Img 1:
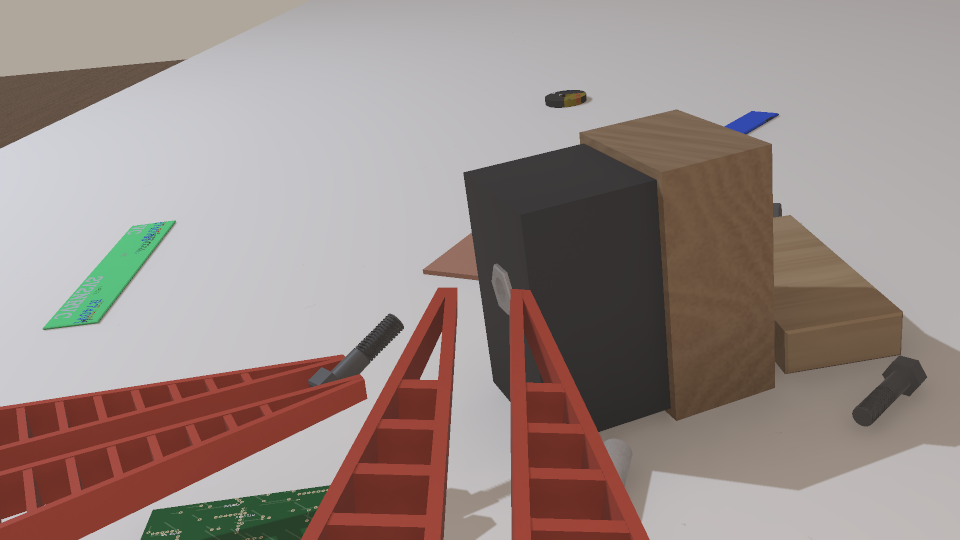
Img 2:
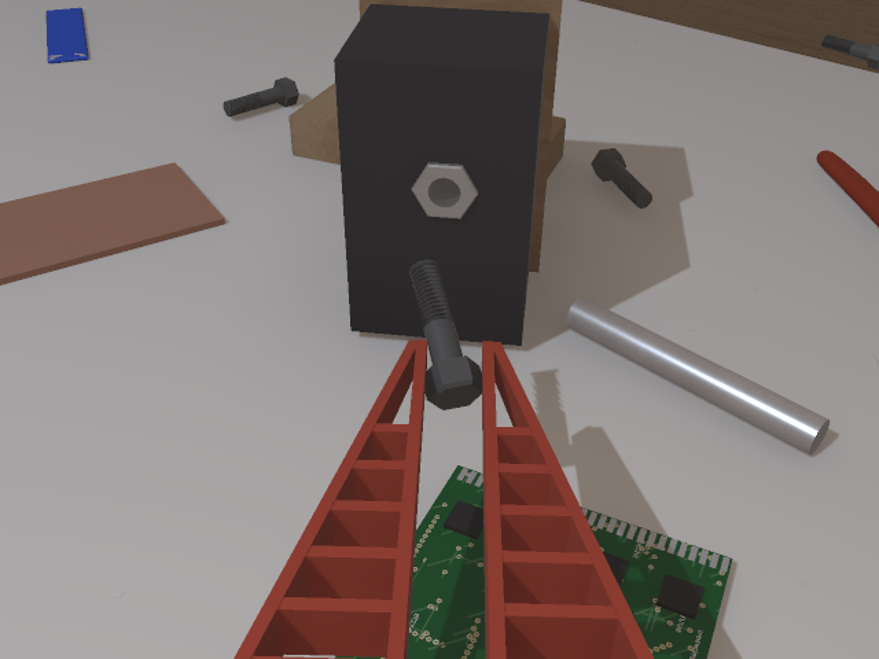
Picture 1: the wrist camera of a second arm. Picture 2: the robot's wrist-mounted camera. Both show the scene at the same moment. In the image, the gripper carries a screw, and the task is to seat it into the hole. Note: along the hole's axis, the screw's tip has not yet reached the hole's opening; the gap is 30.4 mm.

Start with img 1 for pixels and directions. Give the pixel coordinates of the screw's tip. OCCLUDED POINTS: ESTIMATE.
(396, 321)
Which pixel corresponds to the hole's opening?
(500, 290)
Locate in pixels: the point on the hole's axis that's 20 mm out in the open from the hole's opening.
(432, 309)
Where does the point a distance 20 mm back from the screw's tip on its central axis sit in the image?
(344, 373)
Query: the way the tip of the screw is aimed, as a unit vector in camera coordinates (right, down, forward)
[0.64, -0.66, 0.39]
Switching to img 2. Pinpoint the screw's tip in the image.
(423, 268)
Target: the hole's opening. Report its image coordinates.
(444, 192)
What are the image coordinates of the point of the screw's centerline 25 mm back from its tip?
(452, 379)
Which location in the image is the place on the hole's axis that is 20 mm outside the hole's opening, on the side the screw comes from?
(431, 239)
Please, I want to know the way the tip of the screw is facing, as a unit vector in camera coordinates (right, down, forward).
[-0.22, -0.83, 0.51]
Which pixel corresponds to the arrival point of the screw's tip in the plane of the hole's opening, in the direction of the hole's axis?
(444, 195)
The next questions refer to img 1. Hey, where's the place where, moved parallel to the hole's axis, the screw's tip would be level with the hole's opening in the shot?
(500, 291)
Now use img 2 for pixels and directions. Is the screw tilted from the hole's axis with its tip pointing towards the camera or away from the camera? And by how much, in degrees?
towards, 18°
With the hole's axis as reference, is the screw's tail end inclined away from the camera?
yes
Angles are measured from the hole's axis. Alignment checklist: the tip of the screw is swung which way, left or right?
left
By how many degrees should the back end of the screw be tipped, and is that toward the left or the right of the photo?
24°, toward the left.
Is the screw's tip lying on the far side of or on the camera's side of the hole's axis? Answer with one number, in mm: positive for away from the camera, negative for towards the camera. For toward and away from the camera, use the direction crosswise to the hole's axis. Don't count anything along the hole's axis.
0.5
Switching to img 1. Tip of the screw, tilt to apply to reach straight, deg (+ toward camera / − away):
10°
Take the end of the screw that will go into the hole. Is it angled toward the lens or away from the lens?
Away from the lens
